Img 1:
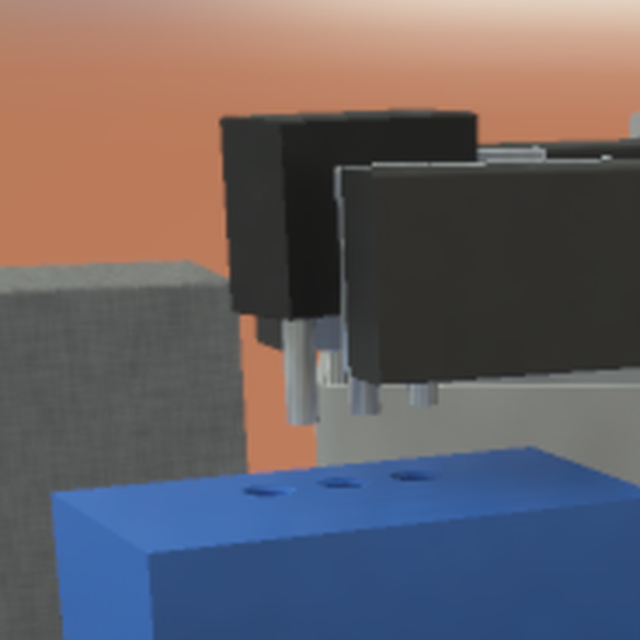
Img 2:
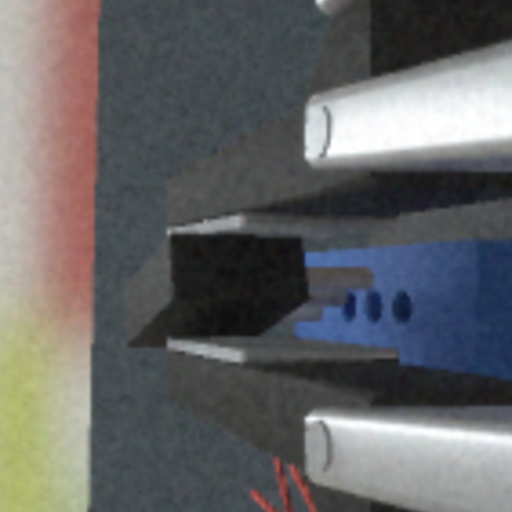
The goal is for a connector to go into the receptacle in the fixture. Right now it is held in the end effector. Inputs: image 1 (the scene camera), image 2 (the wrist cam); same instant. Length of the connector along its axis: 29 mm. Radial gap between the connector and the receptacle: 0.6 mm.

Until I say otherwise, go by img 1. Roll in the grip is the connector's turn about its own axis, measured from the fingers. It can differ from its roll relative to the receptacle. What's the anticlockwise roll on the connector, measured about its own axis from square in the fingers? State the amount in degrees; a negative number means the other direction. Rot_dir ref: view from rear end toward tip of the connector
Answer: 18
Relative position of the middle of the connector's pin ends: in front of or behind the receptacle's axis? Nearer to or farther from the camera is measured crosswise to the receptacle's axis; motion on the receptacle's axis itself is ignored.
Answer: behind
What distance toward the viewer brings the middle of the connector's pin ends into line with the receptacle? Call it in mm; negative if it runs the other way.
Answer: 3
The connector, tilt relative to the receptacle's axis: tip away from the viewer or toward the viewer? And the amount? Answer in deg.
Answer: 1° toward
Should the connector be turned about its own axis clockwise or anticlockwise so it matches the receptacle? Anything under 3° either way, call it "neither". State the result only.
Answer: clockwise
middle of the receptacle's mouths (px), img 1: (343, 482)
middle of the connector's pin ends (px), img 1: (364, 412)
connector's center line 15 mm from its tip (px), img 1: (358, 262)
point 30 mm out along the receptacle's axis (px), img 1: (330, 177)
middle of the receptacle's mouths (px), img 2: (373, 307)
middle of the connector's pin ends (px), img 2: (341, 296)
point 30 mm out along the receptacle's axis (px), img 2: (178, 307)
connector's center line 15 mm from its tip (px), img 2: (242, 295)
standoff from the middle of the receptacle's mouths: 7 mm
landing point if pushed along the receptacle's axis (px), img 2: (384, 296)
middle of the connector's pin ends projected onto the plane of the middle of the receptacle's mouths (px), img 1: (367, 477)
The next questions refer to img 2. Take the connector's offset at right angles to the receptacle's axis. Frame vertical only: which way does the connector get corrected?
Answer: Toward the bottom
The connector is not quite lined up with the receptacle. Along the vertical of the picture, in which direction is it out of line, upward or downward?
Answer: Upward
